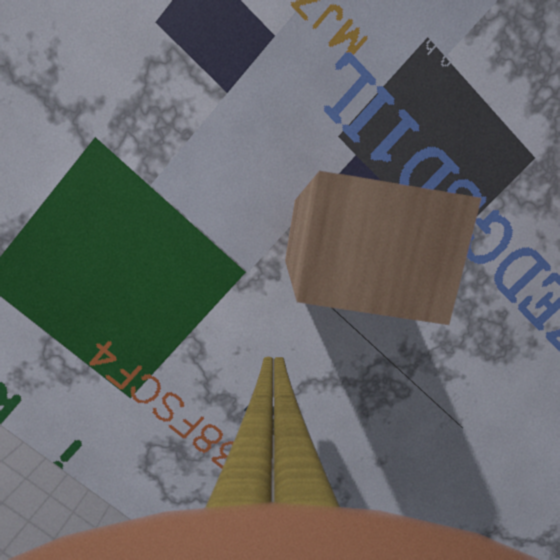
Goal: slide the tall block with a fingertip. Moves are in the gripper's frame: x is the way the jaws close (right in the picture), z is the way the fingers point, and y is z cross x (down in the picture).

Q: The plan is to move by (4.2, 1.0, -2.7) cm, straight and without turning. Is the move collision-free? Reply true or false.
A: true

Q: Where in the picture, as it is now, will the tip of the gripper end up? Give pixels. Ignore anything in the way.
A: (406, 433)

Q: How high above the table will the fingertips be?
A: 5.7 cm
